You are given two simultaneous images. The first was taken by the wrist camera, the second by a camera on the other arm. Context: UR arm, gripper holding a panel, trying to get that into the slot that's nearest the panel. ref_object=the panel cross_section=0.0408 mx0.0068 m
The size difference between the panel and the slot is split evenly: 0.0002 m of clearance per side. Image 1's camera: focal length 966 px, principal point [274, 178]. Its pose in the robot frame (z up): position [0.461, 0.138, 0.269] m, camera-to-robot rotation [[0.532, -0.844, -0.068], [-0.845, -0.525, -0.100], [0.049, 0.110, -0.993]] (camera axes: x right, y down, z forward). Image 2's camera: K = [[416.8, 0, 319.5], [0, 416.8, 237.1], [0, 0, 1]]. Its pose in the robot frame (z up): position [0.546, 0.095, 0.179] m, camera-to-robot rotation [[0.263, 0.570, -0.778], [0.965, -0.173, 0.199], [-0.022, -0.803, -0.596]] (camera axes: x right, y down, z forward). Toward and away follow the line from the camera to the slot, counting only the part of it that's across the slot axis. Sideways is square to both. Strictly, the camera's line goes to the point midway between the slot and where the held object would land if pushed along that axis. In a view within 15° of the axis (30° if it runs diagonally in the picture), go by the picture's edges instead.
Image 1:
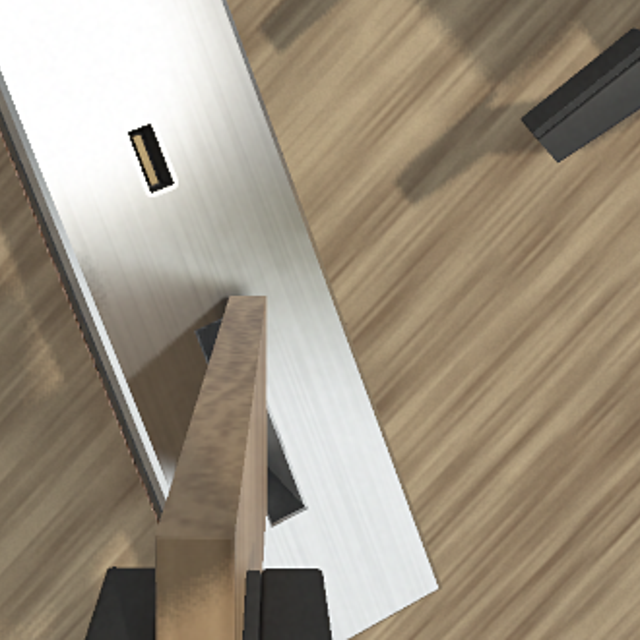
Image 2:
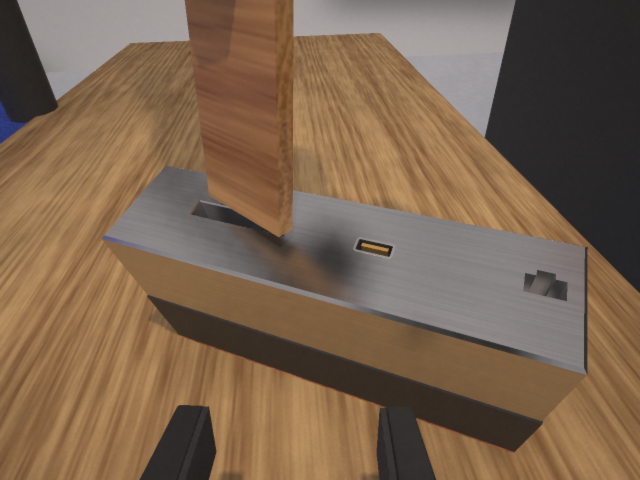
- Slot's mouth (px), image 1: [252, 421]
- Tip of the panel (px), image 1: [248, 402]
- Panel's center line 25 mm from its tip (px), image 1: [241, 451]
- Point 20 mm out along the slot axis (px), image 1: [283, 451]
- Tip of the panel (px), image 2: [248, 212]
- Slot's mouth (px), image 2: [239, 217]
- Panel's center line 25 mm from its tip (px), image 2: [244, 149]
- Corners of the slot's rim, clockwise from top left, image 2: [200, 201], [290, 221], [282, 235], [190, 213]
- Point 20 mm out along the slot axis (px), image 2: [224, 179]
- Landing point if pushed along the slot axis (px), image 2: [251, 219]
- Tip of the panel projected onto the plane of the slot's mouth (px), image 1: [242, 396]
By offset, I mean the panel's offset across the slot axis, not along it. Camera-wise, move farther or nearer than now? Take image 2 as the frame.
Farther
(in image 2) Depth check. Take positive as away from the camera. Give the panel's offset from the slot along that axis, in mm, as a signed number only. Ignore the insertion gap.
-3.6
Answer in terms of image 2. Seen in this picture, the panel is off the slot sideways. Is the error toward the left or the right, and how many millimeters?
Toward the right, 4.0 mm
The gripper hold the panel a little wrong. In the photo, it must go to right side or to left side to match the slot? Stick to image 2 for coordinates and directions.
Left side
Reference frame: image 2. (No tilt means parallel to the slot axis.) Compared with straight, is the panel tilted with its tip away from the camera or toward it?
It's tilted with its tip toward the camera.
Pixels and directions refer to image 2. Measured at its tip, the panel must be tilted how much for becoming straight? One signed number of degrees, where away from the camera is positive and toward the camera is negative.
+12°
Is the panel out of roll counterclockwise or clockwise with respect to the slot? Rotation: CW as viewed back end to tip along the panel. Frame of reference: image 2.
Clockwise
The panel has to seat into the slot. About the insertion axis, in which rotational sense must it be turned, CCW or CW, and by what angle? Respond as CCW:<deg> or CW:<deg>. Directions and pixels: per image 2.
CCW:20
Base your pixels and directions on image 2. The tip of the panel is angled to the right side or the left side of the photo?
It is angled to the left side.
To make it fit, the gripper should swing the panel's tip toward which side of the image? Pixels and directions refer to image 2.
Right
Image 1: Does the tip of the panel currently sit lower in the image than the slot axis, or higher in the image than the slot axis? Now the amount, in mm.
4.9 mm higher
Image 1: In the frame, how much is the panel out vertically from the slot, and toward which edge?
4.9 mm, toward the top edge
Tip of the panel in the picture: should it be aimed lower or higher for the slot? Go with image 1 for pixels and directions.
lower
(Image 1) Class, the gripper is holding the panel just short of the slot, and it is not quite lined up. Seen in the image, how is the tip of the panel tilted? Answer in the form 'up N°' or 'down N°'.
up 4°
